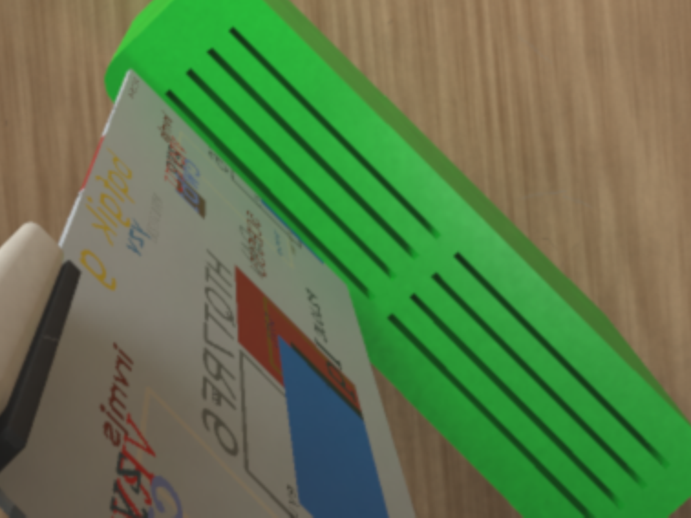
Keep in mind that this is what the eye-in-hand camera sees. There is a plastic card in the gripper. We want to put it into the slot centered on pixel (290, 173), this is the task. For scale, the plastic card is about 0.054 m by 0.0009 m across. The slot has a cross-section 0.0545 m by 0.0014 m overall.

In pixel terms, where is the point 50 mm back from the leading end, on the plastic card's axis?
(248, 375)
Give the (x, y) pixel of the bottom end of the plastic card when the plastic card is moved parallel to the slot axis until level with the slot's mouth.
(236, 159)
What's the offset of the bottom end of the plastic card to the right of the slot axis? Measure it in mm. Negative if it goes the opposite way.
-10.0
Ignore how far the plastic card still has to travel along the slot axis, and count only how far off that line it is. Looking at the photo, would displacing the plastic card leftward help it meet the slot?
No
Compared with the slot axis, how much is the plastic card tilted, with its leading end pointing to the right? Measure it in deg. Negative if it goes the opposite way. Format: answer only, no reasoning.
-1
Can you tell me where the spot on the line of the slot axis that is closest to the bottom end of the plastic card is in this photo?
(294, 192)
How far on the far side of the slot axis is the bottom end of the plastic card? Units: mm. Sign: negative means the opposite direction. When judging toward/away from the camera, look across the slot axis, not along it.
-3.4
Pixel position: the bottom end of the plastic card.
(236, 177)
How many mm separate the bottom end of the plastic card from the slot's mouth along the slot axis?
7.4 mm
